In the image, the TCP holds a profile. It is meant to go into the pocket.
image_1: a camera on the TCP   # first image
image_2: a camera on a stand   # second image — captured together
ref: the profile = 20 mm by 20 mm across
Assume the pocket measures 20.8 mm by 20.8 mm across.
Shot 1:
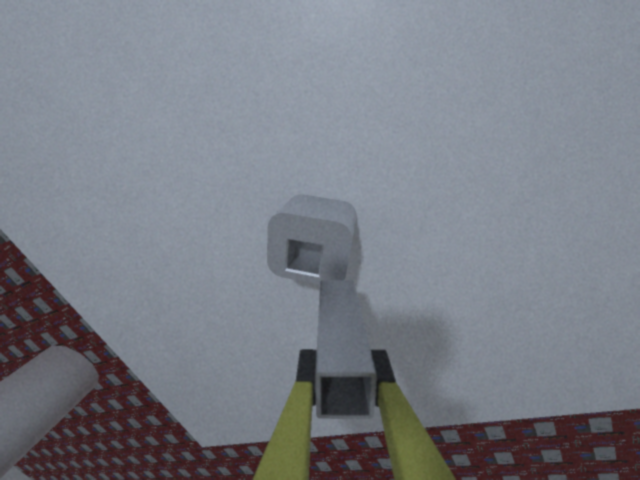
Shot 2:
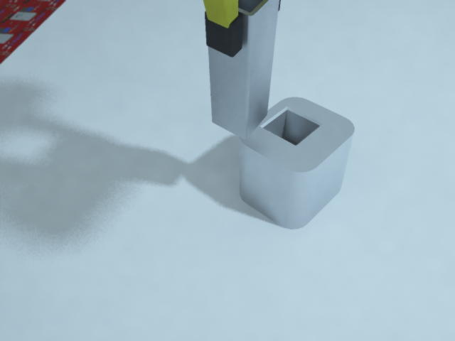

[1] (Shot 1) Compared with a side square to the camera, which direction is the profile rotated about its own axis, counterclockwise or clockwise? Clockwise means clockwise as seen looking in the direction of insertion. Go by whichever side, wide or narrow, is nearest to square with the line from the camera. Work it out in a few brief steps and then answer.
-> Across its tip, its midline runs from (320, 295) to (354, 295)
Square to the camera, that would run from (320, 297) to (354, 294)
So it's rolled about 5° clockwise
So: Clockwise
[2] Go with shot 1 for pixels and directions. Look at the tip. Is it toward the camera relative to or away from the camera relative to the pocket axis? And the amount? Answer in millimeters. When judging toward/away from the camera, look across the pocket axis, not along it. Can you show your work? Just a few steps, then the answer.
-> Shot 1: tip at (337, 295), pocket at (303, 258)
Shot 2: tip at (239, 117), pocket at (291, 125)
Let g be the gap along the axis, d the offset away from shot 1's camera, and s the offset to the right in shot 1
s ≈ 26.3 mm
In shot 1 it looks 11.0 mm out along the axis: 0.53 g + 0.84 d - 0.13 s = 11.0
In shot 2 it looks 1.5 mm out along the axis: 0.78 g + 0.42 d - 0.46 s = 1.5
Solving: g = 12.4 mm, d = 9.3 mm
So: Away, 9.3 mm
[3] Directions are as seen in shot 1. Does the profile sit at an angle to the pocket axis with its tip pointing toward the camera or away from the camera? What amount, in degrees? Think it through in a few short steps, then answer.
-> Tip at (337, 295)
50 mm back along its center line: (342, 357)
If it were straight, that would be at (322, 368)
The difference has a component of 14.6 px toward the camera
At about 1.72 px/mm, that's 14.6 / 1.72 = 8.5 mm
Its rear end leans asin(8.5 / 50) = 10° that way, so its tip points away from the camera
So: Away, 10°
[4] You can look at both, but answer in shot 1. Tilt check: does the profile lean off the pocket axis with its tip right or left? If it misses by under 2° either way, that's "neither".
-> Left
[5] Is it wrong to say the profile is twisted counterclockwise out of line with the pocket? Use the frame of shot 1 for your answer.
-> No
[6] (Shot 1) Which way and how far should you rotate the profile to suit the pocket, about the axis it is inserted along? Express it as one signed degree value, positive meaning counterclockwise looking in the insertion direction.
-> -8°
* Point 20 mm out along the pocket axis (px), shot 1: (294, 275)
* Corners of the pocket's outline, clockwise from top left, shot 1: (288, 240), (321, 246), (318, 275), (286, 269)
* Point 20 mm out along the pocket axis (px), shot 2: (294, 92)
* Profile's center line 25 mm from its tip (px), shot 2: (240, 79)
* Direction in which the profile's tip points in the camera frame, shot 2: [0.01, 0.55, 0.83]
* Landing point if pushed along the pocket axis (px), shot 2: (239, 136)
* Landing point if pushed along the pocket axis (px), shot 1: (339, 284)
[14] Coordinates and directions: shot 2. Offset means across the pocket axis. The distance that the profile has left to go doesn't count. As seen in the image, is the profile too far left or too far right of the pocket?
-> Too far left
